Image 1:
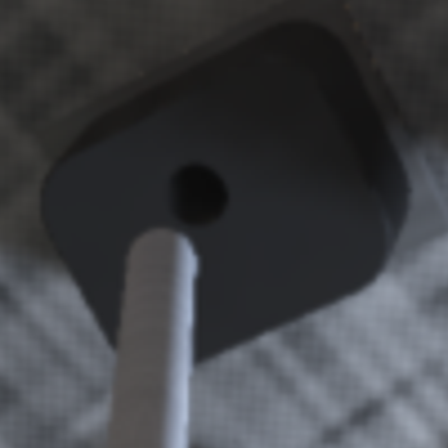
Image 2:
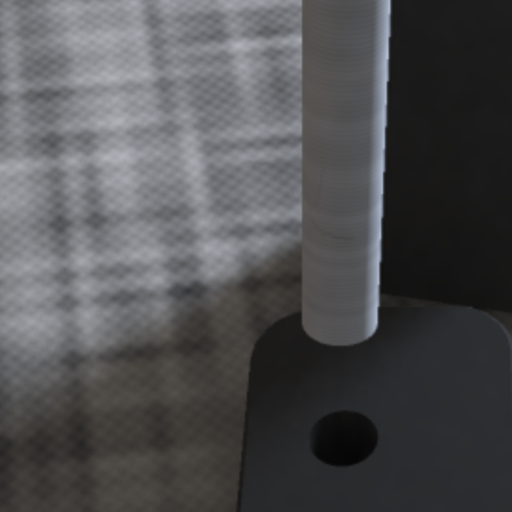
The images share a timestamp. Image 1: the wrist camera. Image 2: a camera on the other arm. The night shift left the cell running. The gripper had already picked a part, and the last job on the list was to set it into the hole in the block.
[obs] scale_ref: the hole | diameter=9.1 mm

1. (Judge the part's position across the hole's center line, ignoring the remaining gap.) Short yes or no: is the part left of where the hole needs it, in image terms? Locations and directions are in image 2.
No
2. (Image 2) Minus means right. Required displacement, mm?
1.3 mm
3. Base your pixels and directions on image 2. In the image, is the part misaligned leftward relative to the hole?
No
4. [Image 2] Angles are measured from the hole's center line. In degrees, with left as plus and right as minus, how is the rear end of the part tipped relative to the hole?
-6°
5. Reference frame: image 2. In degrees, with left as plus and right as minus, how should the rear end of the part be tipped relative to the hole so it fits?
+6°
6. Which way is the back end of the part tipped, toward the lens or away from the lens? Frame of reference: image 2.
Away from the lens
